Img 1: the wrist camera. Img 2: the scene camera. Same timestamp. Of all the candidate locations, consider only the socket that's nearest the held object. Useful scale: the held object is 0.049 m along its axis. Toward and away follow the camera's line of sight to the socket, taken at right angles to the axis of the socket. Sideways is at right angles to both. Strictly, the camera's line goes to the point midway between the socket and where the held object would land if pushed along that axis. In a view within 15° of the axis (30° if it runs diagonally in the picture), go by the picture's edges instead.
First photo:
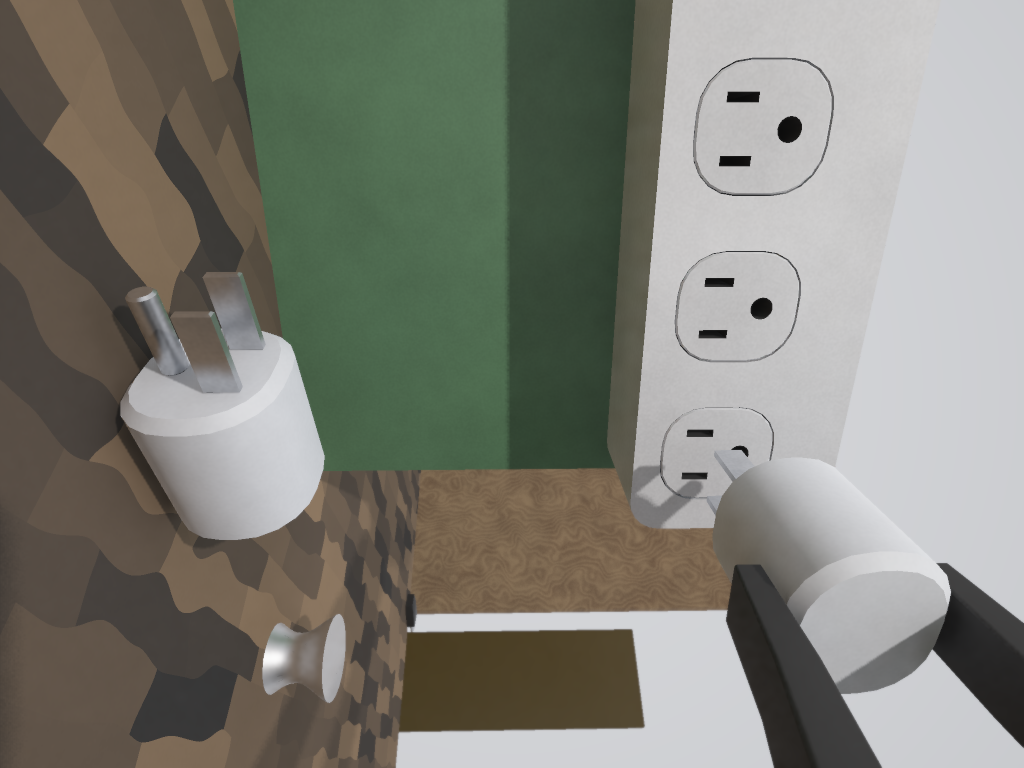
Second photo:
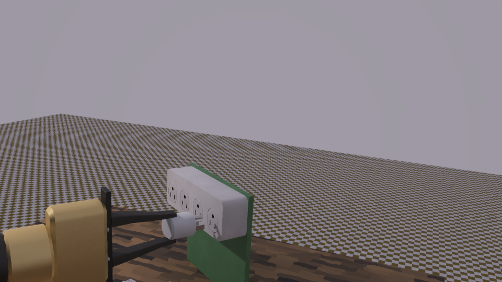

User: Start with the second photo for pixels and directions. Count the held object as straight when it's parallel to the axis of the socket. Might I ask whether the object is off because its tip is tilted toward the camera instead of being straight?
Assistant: No
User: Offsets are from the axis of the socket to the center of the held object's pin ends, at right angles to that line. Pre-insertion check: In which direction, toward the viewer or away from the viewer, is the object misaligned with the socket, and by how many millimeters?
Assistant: Away from the viewer, 1.3 mm
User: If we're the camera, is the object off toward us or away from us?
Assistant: away from us
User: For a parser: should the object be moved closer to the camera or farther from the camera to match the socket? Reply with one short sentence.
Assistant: It should be moved closer to the camera.
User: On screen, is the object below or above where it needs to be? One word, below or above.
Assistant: above
